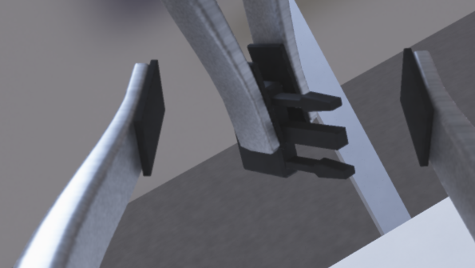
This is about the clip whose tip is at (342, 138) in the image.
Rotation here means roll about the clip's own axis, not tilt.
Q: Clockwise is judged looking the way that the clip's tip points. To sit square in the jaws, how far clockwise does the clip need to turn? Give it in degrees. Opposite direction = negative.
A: 9

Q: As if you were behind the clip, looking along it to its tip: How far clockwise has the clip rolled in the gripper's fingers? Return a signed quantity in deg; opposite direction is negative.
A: -9

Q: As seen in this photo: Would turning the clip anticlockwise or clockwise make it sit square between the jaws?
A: Anticlockwise

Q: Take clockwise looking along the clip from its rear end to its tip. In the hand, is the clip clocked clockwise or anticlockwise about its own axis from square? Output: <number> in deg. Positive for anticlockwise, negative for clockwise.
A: 9

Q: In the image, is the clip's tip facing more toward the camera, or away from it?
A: Toward
